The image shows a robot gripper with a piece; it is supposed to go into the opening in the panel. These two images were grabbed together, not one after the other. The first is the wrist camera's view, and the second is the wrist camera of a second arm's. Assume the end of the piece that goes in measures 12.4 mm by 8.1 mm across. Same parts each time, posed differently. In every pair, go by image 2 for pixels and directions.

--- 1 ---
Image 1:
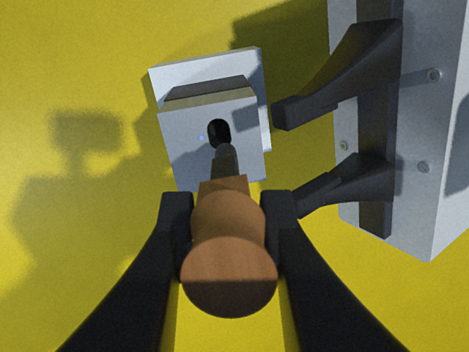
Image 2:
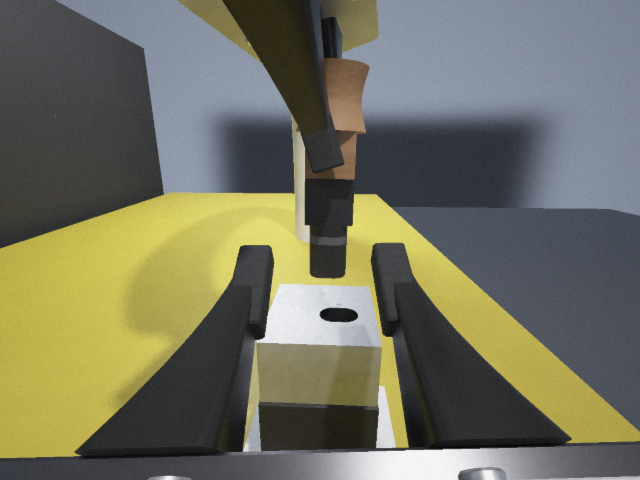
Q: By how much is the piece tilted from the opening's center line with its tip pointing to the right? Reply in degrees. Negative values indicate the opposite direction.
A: 0

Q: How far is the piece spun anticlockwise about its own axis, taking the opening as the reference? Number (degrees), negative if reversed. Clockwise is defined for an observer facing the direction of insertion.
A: 1

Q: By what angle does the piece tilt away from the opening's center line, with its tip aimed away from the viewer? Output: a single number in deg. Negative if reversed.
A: -2

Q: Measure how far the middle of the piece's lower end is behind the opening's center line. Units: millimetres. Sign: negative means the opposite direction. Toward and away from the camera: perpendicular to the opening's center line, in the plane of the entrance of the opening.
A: -1.8
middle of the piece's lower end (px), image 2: [327, 274]
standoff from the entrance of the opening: 16.5 mm

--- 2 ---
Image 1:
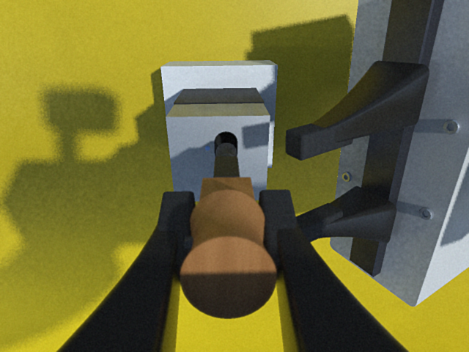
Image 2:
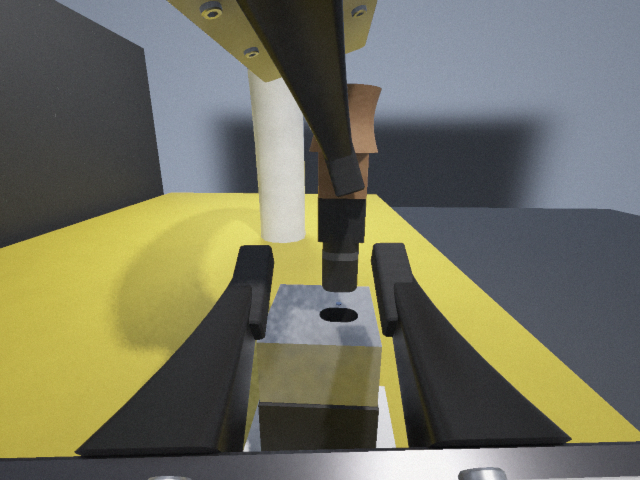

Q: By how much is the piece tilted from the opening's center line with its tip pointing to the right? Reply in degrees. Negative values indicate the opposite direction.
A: 0

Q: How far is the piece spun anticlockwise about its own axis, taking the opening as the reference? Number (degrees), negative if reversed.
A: 0

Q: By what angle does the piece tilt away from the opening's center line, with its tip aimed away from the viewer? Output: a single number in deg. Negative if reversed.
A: 0

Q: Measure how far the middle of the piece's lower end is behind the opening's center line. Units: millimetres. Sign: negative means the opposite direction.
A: 0.0
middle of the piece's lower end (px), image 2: [339, 287]
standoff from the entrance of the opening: 10.8 mm

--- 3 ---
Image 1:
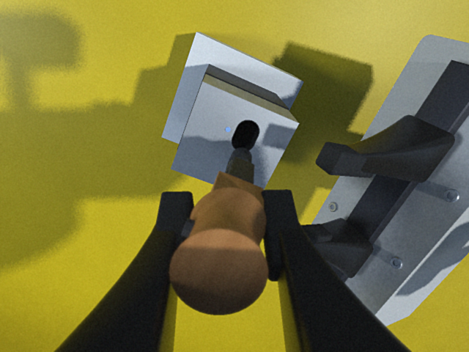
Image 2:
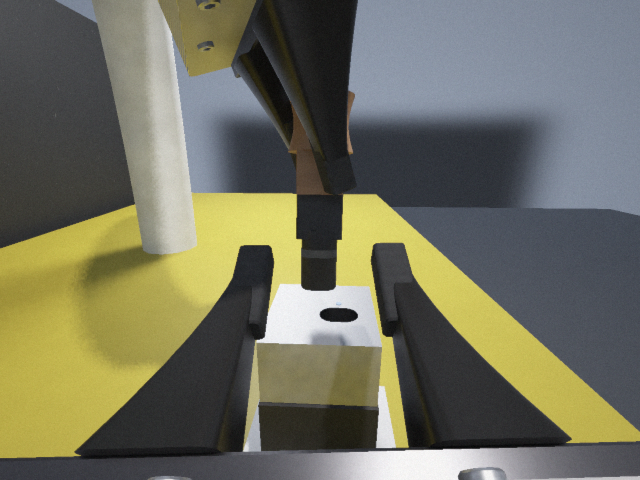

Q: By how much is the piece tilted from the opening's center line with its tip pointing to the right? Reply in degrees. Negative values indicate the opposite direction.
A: 0

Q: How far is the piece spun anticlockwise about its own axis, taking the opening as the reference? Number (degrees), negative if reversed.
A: 2

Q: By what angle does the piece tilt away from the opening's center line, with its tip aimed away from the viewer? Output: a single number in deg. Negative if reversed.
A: -7

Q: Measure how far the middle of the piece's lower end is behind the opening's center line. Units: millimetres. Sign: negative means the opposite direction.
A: 0.1
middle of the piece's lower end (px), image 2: [318, 287]
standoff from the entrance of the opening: 10.7 mm

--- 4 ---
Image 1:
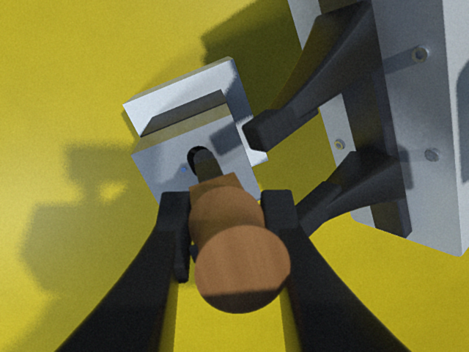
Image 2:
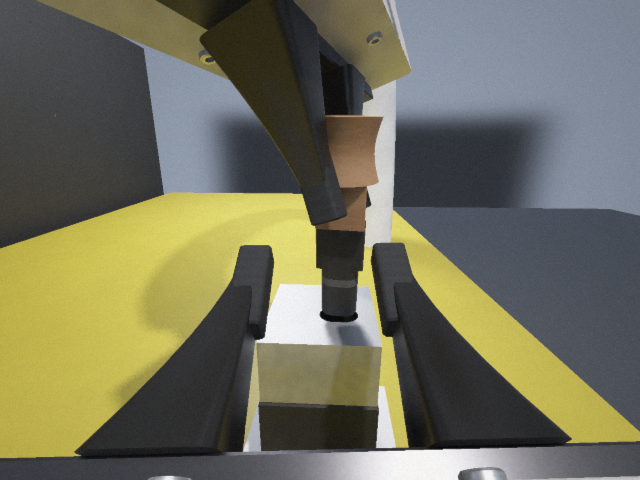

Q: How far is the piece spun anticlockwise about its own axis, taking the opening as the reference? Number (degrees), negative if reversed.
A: -5

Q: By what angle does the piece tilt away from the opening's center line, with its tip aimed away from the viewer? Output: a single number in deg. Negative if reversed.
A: 6

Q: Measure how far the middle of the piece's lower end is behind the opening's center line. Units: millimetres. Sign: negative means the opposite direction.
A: -1.7
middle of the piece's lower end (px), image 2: [338, 309]
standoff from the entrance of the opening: 3.2 mm
